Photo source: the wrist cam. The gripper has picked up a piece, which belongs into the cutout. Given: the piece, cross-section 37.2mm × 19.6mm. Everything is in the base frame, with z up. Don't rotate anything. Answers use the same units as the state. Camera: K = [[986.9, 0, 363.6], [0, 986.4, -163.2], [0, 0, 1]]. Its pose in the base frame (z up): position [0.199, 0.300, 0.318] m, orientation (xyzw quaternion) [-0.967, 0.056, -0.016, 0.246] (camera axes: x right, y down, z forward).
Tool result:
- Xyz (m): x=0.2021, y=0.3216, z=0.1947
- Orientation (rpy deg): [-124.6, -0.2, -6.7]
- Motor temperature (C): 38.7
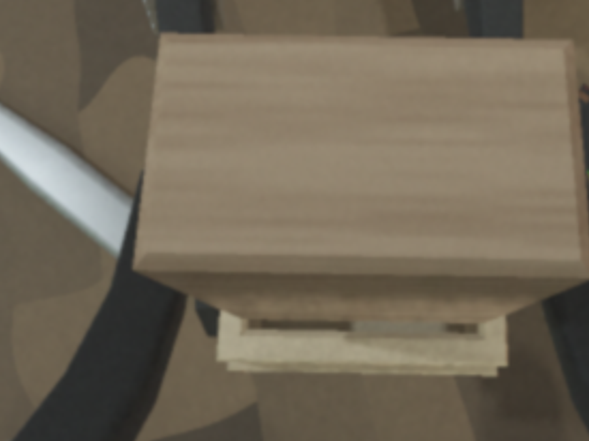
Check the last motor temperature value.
38.7 C
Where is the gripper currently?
x=0.2021, y=0.3216, z=0.1947
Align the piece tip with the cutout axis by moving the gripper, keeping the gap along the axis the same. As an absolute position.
x=0.2022, y=0.3223, z=0.1947
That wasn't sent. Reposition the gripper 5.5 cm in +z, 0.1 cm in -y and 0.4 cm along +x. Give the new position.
x=0.2061, y=0.3206, z=0.2497
